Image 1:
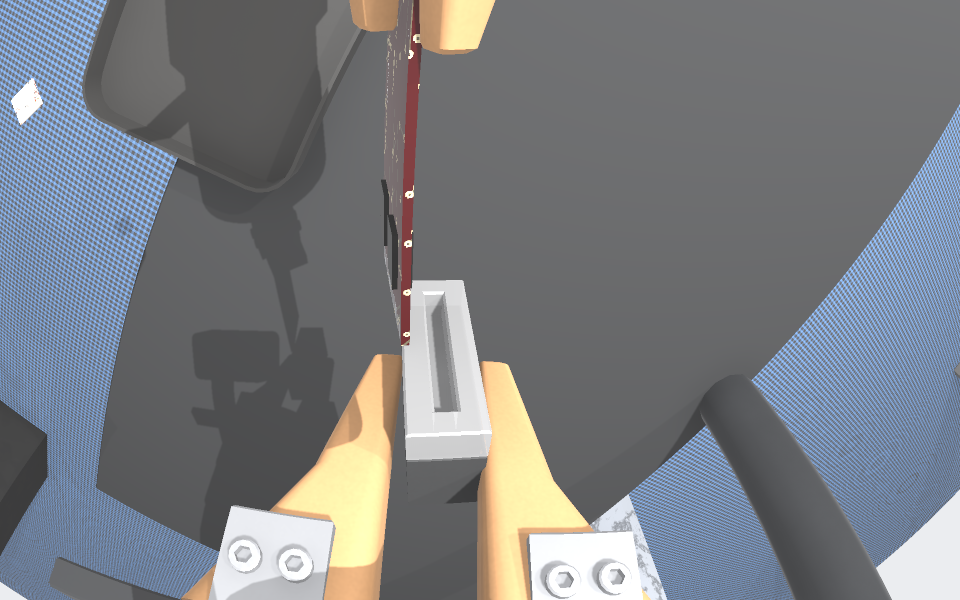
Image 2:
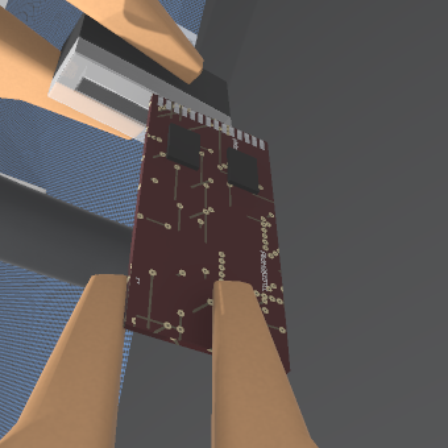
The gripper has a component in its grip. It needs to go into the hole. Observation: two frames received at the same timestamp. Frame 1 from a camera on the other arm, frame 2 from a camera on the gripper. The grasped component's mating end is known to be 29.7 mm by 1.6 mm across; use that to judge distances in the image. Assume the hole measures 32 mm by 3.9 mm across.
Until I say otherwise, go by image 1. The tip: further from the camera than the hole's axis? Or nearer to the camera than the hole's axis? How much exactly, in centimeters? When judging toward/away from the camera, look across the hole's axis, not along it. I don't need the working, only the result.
1.34 cm further
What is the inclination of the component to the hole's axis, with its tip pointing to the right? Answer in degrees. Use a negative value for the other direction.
-1
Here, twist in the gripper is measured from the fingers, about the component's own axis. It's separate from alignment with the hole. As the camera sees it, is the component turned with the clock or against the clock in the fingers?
with
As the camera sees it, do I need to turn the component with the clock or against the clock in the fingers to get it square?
against
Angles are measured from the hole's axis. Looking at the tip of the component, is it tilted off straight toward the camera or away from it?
Away
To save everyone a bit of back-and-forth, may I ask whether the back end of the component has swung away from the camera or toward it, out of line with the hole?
Toward
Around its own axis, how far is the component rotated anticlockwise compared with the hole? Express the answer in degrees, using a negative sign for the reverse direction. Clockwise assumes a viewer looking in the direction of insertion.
7
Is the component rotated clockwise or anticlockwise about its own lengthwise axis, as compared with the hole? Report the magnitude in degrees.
7° anticlockwise
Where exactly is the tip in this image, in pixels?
[395, 295]
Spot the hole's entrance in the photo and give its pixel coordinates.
[438, 344]
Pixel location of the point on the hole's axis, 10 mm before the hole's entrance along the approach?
[441, 302]
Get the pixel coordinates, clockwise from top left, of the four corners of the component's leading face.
[383, 254], [390, 254], [409, 345], [401, 346]
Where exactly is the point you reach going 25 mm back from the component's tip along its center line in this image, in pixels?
[395, 186]
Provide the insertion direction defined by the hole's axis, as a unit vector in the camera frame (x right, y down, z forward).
[-0.09, 0.79, 0.61]
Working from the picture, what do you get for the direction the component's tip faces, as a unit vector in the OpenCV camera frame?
[-0.11, 0.76, 0.64]
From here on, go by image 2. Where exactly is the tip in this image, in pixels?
[210, 120]
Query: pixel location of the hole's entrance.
[141, 115]
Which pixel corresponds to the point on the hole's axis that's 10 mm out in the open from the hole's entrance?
[139, 141]
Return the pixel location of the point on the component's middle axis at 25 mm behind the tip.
[210, 191]
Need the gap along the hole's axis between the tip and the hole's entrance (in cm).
0.12
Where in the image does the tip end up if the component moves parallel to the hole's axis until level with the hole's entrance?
[210, 117]
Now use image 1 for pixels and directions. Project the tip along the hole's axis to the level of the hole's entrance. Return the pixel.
[395, 300]
